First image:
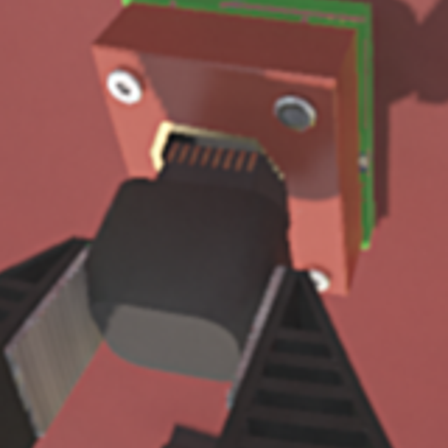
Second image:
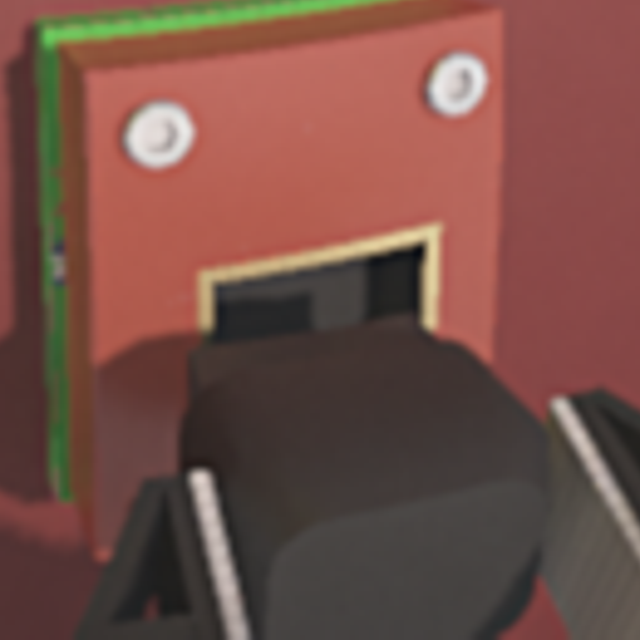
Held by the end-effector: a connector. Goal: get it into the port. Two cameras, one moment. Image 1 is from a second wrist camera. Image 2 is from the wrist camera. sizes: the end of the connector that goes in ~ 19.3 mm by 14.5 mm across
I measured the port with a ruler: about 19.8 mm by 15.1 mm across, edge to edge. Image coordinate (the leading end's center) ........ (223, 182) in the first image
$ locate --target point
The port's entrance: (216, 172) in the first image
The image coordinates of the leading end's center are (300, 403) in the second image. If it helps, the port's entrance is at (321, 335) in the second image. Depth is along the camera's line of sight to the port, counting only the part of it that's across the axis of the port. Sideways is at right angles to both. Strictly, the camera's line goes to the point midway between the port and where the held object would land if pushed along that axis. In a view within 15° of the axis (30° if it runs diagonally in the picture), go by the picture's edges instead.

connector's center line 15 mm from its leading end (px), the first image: (195, 262)
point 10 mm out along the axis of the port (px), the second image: (366, 383)
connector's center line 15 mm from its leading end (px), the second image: (352, 493)
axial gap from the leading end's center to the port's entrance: 5.0 mm
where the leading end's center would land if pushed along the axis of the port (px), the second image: (280, 378)
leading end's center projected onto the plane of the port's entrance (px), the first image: (235, 158)

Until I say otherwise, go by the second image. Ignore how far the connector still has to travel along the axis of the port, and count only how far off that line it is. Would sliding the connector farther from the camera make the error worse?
Yes

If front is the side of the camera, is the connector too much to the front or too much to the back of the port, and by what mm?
Too much to the back, 1.1 mm.

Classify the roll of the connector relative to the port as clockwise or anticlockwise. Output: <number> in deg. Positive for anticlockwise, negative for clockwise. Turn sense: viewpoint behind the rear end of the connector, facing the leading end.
0

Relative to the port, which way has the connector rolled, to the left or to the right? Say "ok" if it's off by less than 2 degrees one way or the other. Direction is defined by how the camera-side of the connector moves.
ok

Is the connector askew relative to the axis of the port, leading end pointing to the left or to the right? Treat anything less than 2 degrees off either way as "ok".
right

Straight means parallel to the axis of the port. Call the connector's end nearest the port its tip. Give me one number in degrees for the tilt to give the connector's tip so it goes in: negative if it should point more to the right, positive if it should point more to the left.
+5°

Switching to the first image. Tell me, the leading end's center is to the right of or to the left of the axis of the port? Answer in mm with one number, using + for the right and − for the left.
1.6
